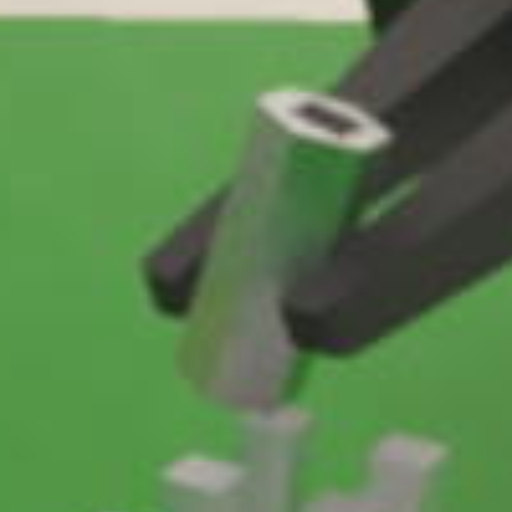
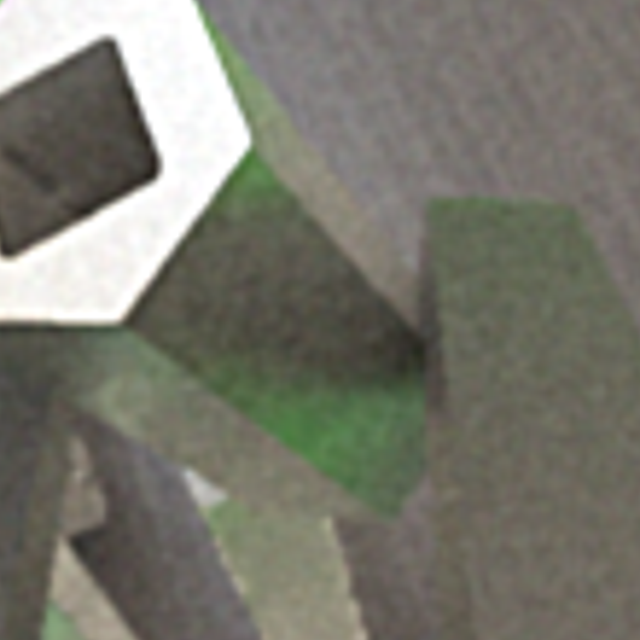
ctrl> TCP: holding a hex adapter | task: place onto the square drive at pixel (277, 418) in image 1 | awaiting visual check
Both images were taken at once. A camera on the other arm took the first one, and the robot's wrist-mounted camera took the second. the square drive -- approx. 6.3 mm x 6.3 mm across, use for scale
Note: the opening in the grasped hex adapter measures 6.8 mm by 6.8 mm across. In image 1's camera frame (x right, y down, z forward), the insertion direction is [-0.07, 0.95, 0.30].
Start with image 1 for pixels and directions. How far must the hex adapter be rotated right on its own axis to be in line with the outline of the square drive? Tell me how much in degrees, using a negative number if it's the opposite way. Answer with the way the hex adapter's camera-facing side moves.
1
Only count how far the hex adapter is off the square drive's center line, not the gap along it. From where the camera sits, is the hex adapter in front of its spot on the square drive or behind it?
behind
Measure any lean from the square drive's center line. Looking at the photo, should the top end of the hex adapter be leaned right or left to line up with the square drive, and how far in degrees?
Left, 13°
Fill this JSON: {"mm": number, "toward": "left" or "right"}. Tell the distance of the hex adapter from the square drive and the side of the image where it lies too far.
{"mm": 4.6, "toward": "left"}
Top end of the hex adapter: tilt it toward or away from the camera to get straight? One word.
away
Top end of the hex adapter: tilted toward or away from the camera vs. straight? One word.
toward
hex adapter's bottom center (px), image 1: (236, 382)
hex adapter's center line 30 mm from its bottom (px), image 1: (322, 129)
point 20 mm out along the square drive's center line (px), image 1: (291, 236)
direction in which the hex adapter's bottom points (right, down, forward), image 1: [-0.29, 0.87, 0.39]
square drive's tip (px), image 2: (235, 429)
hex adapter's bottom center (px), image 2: (338, 392)
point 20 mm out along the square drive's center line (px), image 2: (169, 254)
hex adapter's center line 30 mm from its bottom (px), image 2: (74, 157)
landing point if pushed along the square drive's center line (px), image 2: (342, 409)
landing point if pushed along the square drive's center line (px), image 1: (235, 402)
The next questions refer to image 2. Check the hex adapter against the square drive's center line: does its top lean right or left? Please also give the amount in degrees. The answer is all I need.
left, 14°
